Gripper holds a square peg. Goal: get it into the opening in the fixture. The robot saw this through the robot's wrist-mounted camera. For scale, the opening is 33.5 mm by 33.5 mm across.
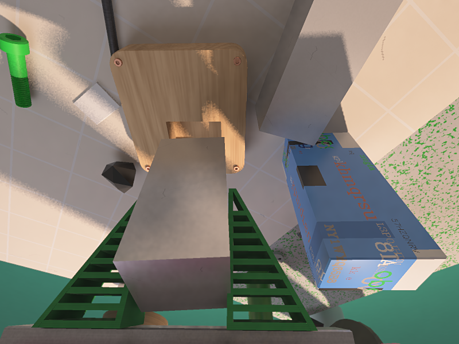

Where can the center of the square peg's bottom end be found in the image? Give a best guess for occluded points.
[196, 163]

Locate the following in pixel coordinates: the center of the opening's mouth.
[196, 145]

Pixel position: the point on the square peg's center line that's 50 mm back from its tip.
[186, 236]

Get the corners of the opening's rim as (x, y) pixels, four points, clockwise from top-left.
[165, 121], [221, 121], [222, 165], [174, 165]

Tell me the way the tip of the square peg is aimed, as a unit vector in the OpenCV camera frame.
[-0.04, -0.60, 0.80]

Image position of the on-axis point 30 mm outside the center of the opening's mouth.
[189, 174]

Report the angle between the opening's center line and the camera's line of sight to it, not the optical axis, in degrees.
33°

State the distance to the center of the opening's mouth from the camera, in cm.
15.4 cm

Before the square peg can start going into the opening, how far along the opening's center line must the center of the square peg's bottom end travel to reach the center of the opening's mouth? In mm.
22.7 mm

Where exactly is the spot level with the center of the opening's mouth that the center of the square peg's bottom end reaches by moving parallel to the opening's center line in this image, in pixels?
[200, 142]

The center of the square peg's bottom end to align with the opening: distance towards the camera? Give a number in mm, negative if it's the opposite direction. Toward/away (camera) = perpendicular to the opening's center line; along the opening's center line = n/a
-2.6

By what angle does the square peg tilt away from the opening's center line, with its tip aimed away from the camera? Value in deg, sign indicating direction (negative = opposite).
2

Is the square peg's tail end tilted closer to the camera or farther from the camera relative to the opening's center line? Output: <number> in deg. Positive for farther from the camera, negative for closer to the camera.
-2

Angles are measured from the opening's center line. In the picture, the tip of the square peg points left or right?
left

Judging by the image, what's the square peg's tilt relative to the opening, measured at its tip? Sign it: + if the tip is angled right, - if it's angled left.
-3°

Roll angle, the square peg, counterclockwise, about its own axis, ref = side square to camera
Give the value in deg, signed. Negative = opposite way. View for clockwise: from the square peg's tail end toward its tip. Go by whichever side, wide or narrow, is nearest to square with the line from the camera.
12

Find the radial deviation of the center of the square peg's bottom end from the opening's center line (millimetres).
3.5 mm
